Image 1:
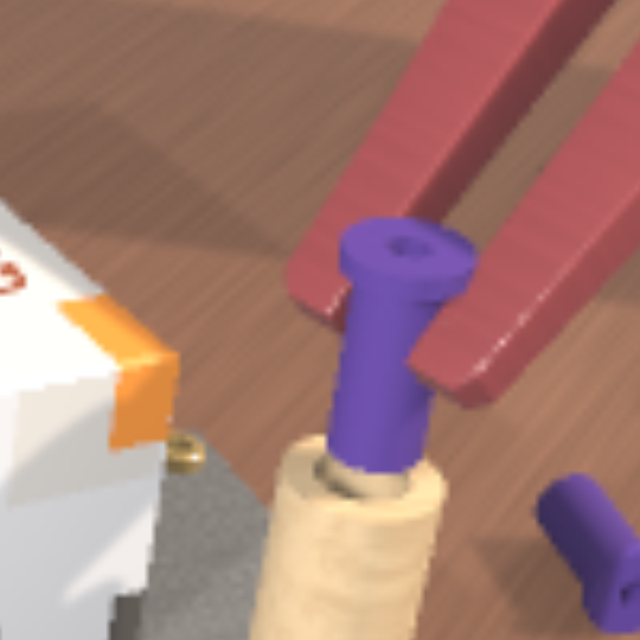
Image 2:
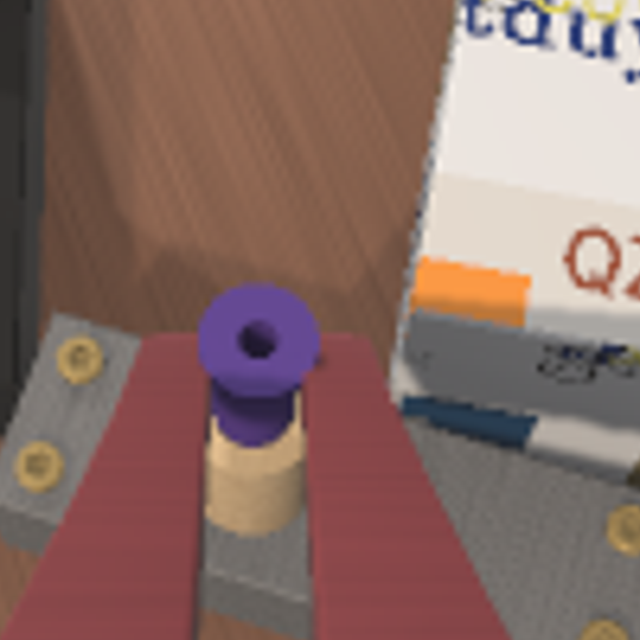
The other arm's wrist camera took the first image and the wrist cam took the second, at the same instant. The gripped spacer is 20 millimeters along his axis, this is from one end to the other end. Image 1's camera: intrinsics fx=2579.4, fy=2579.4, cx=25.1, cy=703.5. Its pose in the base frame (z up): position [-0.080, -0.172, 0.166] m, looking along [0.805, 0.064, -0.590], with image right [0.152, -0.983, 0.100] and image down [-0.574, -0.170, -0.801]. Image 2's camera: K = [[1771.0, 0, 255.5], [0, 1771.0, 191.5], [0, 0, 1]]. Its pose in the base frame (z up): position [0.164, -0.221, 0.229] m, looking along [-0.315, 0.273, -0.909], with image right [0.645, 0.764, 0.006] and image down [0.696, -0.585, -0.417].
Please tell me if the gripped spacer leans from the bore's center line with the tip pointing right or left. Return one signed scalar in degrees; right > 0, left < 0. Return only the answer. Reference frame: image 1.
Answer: 2
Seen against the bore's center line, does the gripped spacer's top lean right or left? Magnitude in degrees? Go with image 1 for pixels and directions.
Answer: Left, 2 degrees
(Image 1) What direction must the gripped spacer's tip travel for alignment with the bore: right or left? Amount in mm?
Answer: 0 mm
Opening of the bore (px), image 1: [363, 476]
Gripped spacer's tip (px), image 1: [374, 449]
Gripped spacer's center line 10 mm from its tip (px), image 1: [391, 349]
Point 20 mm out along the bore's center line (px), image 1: [404, 274]
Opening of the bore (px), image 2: [253, 408]
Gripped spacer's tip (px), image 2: [253, 407]
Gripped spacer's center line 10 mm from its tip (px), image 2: [255, 374]
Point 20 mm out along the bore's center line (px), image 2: [254, 344]
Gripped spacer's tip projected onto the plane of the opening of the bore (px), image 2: [253, 415]
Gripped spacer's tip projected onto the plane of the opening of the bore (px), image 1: [368, 474]
